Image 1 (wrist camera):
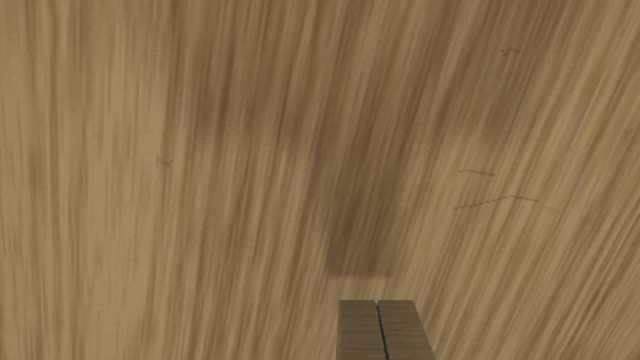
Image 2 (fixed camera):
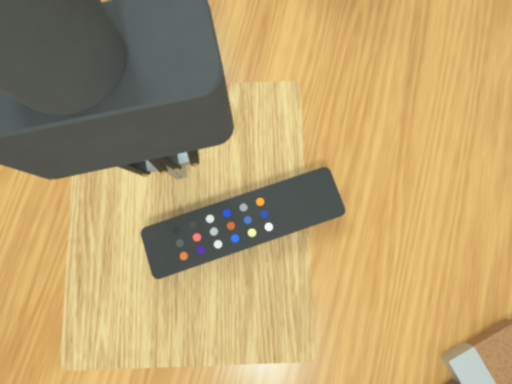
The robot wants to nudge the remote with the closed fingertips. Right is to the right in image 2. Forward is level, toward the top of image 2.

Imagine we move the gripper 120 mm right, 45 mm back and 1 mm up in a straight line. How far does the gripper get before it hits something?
About 52 mm
